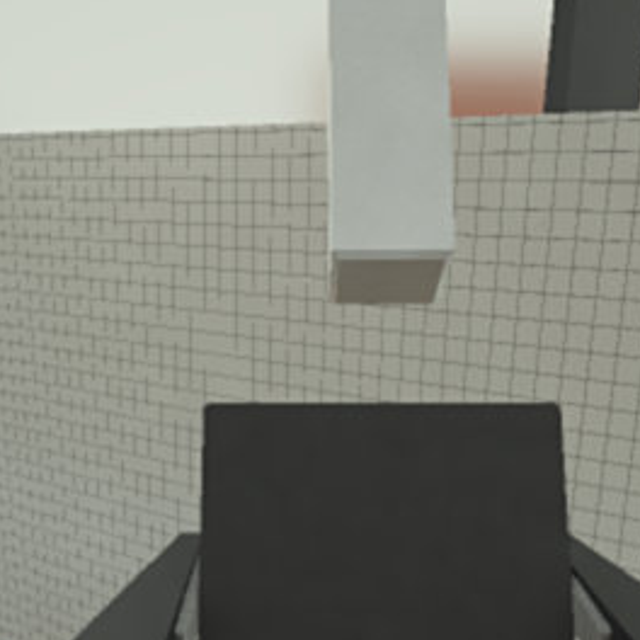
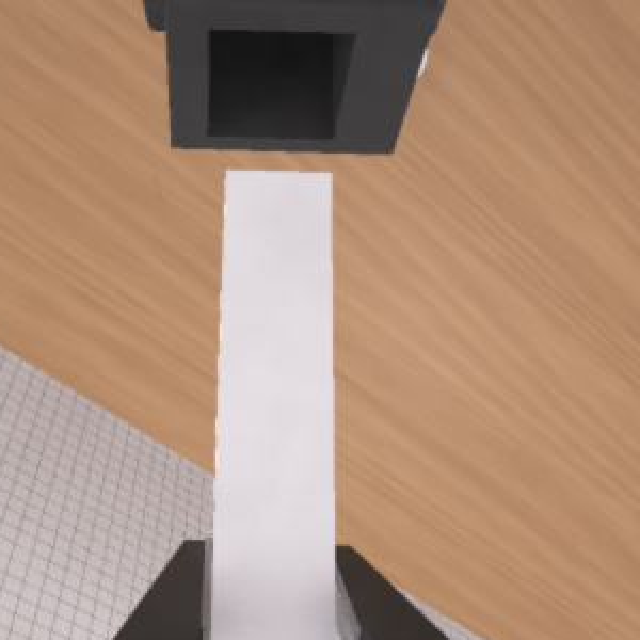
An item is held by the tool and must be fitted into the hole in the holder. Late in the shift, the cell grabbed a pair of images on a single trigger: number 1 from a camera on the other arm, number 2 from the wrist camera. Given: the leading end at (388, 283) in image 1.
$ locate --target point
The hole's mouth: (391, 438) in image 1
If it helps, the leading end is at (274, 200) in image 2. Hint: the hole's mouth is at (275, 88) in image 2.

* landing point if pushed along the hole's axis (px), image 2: (275, 88)
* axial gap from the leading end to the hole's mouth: 22 mm
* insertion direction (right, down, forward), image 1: [0.00, 0.98, -0.21]
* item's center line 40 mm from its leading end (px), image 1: (383, 25)
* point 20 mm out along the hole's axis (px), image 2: (274, 191)
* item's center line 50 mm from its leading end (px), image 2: (270, 501)
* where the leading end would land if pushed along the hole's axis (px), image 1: (391, 438)
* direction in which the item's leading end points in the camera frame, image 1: [0.00, 0.98, -0.21]

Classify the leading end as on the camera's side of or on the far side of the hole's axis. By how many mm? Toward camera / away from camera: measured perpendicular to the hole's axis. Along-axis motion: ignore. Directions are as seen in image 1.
0 mm

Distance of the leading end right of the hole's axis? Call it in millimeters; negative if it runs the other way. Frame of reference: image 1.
0

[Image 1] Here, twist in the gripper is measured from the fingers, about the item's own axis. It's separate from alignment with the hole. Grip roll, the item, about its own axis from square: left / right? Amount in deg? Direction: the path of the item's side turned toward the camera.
0.0°
